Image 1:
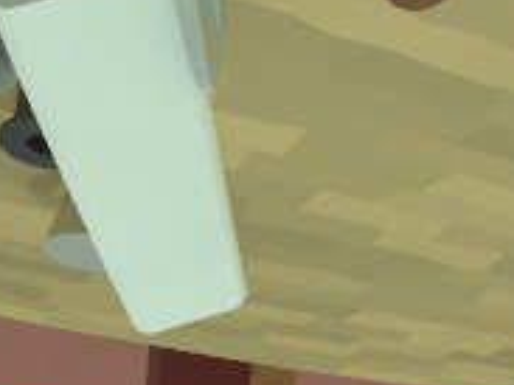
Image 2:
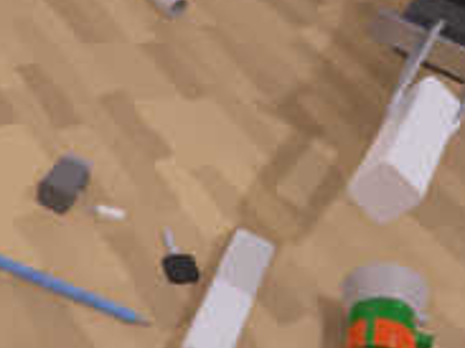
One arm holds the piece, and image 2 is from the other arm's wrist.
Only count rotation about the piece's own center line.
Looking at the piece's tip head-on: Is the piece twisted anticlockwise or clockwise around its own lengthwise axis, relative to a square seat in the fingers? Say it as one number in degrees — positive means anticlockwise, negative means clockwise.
-19
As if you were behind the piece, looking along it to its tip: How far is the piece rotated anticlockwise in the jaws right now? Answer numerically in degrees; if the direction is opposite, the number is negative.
19
